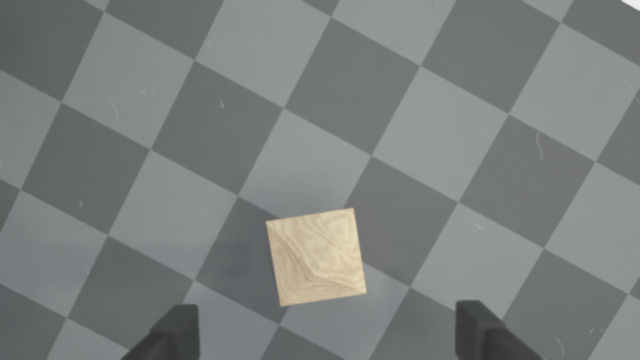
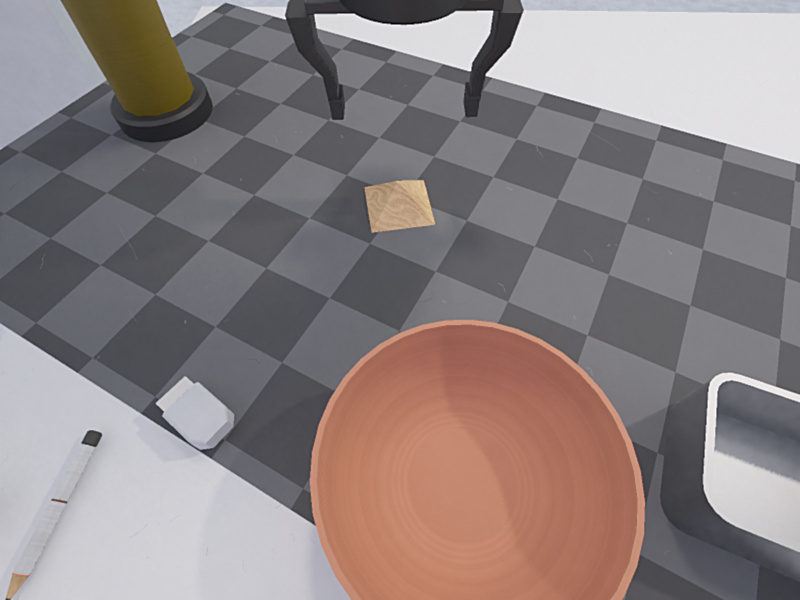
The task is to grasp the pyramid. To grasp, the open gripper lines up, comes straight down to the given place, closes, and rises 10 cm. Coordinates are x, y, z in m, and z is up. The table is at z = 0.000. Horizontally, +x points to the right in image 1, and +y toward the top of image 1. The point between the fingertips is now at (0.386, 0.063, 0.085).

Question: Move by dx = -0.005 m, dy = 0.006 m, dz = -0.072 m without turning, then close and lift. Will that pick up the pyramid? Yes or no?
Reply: No

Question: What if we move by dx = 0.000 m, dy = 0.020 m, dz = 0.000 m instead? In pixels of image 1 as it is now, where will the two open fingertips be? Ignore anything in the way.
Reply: (198, 269) and (456, 265)

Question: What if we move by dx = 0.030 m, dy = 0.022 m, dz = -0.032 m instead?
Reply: (301, 237) and (497, 234)

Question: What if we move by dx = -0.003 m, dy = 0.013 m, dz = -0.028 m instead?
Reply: (219, 262) and (419, 259)
